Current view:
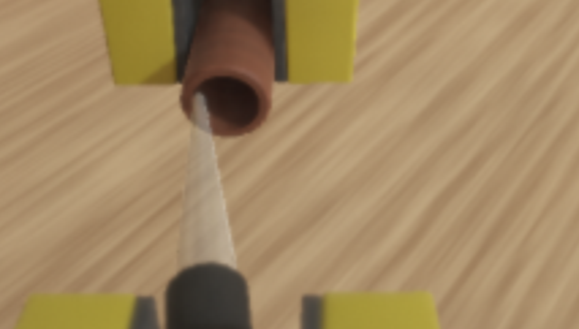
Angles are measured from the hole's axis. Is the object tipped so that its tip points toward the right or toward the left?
Its tip points toward the left.

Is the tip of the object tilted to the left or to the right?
The tip is tilted to the left.

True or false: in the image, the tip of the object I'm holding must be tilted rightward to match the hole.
True

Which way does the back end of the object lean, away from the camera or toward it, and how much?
Toward the camera, 4 degrees.

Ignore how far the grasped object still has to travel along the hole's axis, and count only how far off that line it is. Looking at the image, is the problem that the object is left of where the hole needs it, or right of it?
It's left of it.

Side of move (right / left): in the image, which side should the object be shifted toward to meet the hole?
Right
